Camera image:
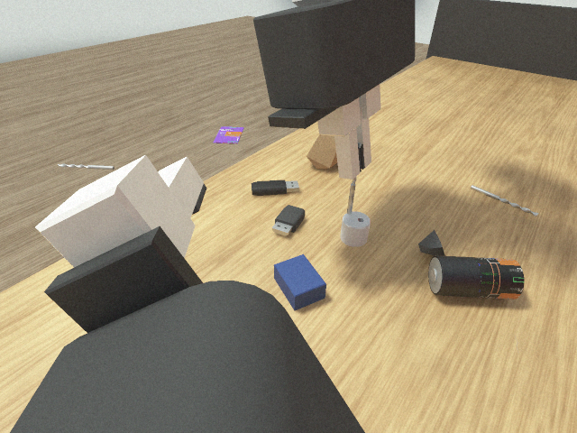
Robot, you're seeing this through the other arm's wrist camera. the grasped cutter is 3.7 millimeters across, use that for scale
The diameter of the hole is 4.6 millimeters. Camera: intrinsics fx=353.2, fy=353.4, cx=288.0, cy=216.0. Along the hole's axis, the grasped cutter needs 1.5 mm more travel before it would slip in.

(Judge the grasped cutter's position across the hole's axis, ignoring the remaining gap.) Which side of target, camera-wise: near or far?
Far.
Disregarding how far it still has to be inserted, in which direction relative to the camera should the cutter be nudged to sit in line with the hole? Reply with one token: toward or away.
toward
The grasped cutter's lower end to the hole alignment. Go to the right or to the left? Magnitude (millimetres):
right, 9.6 mm
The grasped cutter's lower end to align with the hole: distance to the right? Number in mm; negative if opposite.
9.6
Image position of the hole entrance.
x=361, y=220
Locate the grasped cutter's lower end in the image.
x=349, y=213
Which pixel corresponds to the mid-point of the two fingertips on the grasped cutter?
x=355, y=169
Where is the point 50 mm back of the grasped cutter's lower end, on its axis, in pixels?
x=357, y=154
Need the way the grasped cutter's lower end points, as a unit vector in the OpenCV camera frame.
[-0.01, 0.80, 0.60]
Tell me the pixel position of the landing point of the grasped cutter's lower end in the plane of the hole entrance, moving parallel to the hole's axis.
x=348, y=214
